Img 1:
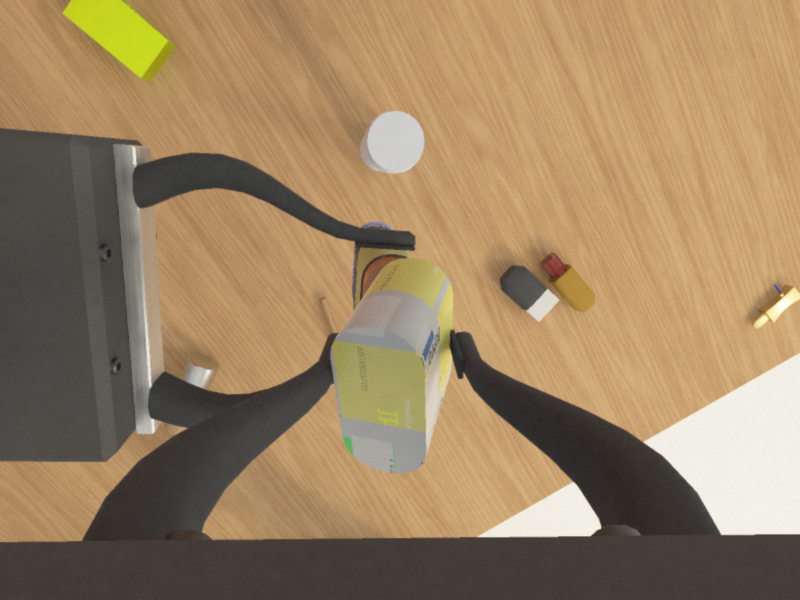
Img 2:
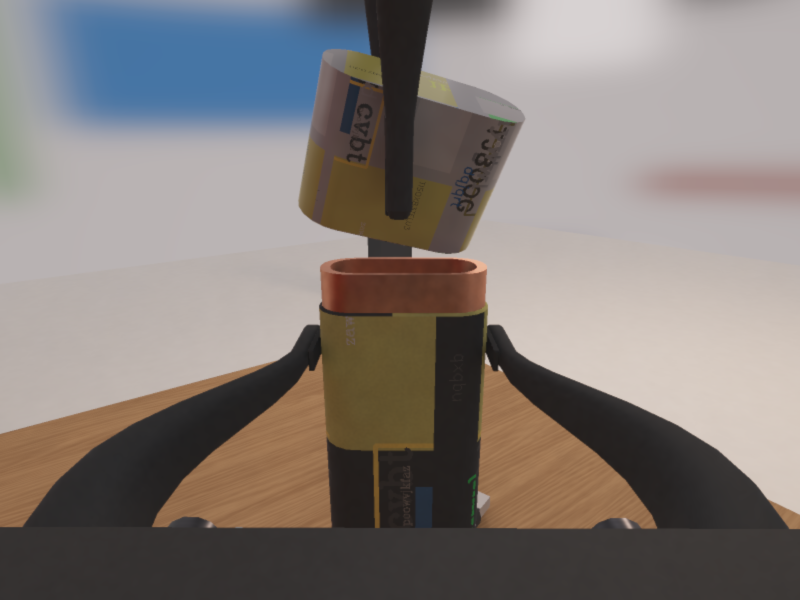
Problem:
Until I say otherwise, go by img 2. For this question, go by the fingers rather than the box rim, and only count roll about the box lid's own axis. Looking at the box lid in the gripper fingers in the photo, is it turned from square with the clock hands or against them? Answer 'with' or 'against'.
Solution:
against
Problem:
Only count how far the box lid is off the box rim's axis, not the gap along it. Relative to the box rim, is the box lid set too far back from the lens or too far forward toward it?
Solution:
Too far back from the lens, 5 mm.
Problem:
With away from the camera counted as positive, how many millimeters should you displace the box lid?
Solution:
-5 mm
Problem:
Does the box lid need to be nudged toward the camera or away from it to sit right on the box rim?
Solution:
Toward it
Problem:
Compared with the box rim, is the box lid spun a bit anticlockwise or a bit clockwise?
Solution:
anticlockwise
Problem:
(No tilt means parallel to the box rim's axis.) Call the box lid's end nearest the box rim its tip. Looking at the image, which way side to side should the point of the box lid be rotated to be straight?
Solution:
Right
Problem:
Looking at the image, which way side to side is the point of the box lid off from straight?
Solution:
Left
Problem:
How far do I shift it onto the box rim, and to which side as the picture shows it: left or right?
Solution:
4 mm to the right
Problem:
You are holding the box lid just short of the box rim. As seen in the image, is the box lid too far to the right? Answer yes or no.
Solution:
No
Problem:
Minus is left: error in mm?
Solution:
-4 mm
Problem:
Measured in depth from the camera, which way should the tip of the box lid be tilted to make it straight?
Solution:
Toward the camera
